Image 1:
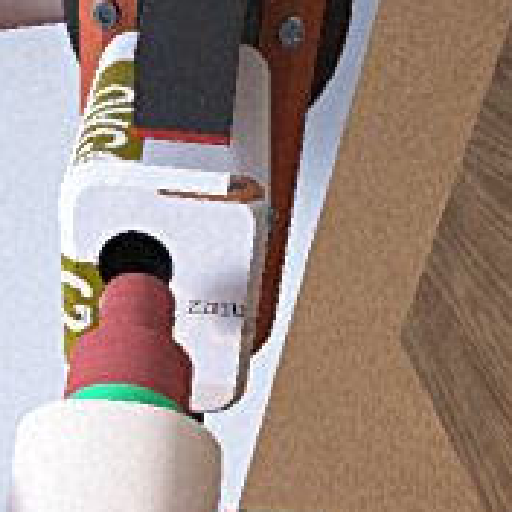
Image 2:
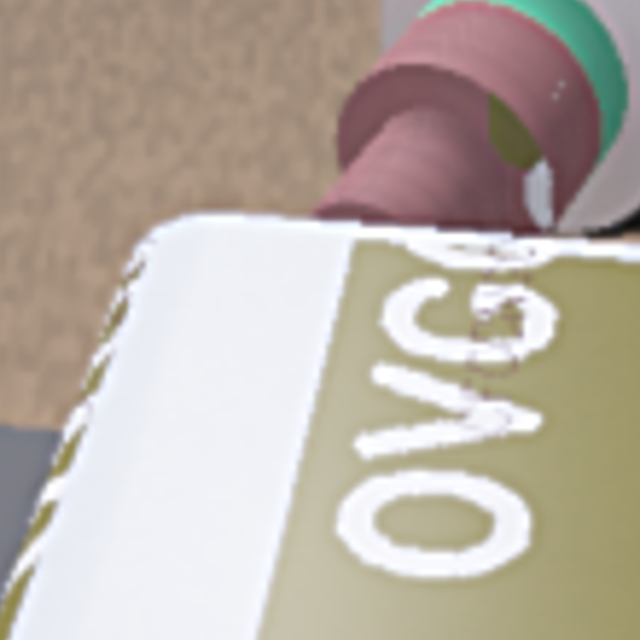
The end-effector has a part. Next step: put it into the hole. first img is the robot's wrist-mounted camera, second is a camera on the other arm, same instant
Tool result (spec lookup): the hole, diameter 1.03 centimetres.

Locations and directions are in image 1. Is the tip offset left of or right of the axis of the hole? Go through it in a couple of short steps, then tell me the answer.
Tip at (139, 298), hole at (135, 267)
Gap along the axis ≈ 10.9 mm
Pushed straight in, it lands at (146, 256)
Its miss has a component of 9.4 px right
Scale that way ≈ 7.2 px/mm
Offset = 9.4 / 7.2 = 1.3 mm
So: Right

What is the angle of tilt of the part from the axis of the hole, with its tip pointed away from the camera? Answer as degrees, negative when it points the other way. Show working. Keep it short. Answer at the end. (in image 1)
Tip at (139, 298)
30 mm back along its center line: (116, 495)
If it were straight, that would be at (116, 441)
The difference has a component of 61.4 px farther from the camera
At about 6.63 px/mm, that's 61.4 / 6.63 = 9.3 mm
Its rear end leans asin(9.3 / 30) = 18° that way, so its tip points closer to the camera
So: -18

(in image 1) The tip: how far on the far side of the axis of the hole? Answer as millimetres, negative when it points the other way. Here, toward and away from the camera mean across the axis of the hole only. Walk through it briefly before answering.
Image 1: tip at (139, 298), hole at (135, 267)
Image 2: tip at (369, 266), hole at (370, 359)
Let g be the gap along the axis, d the offset away from image 1's camera, and s the offset to the right in image 1
s ≈ 1.3 mm
In image 1 it looks 3.7 mm out along the axis: 0.49 g + 0.87 d - 0.01 s = 3.7
In image 2 it looks -1.3 mm across the axis (right is positive): 0.94 d + 0.33 s = -1.3
Solving: g = 10.8 mm, d = -1.8 mm
So: -1.8
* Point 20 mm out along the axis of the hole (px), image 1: (121, 347)
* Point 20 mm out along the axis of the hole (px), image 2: (414, 164)
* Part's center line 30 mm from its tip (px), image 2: (554, 37)
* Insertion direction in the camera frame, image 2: [-0.07, 0.75, -0.66]
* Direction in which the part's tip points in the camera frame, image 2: [-0.38, 0.69, -0.62]
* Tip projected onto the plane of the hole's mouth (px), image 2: (343, 377)

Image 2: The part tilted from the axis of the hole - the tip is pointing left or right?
Left

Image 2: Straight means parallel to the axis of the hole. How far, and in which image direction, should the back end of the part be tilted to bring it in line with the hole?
18° to the left
